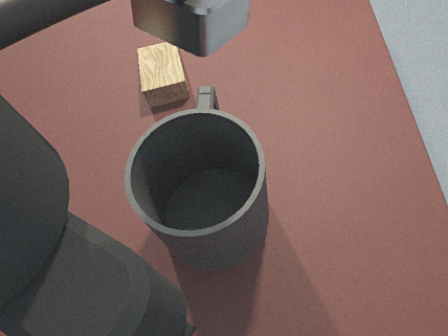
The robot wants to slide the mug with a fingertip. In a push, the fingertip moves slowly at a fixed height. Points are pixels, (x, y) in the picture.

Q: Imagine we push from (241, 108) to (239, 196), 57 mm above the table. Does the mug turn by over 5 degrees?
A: Yes.
